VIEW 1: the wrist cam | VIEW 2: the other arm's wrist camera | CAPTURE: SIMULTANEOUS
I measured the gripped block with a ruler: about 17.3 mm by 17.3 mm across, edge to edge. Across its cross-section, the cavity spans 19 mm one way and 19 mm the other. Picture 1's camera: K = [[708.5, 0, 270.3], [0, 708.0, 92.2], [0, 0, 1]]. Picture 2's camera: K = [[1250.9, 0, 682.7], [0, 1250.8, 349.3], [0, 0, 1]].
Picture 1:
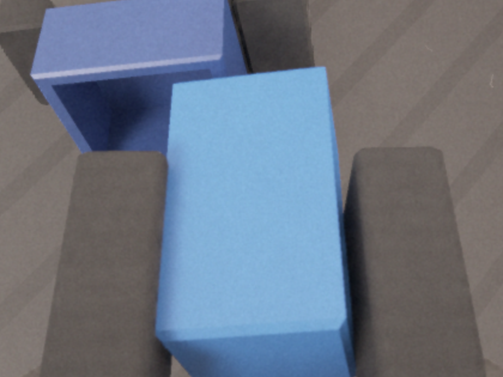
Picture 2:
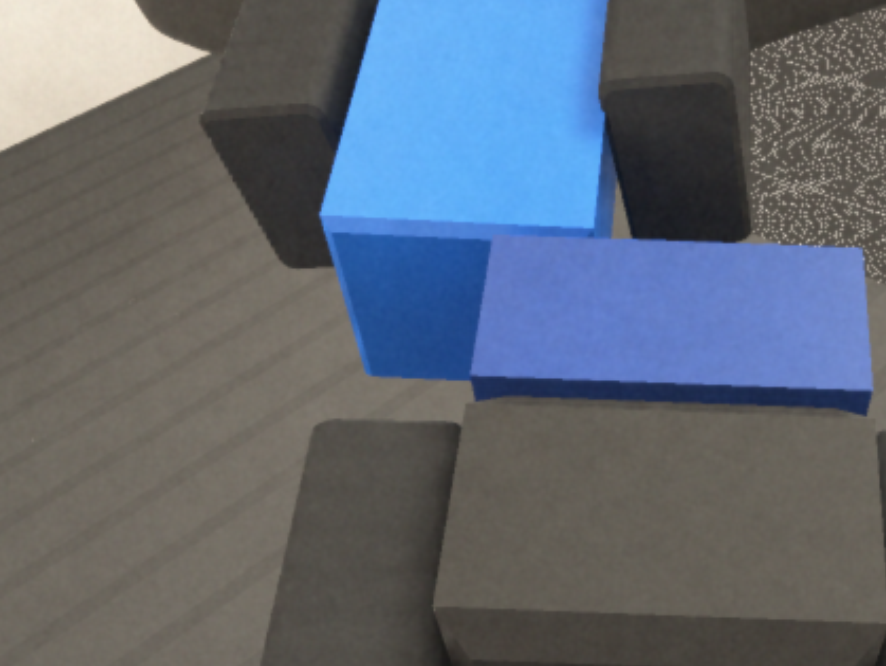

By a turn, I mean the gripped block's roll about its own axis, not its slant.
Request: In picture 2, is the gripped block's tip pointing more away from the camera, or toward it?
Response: toward
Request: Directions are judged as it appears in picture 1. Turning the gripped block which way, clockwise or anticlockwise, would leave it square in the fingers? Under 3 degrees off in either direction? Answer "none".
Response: clockwise
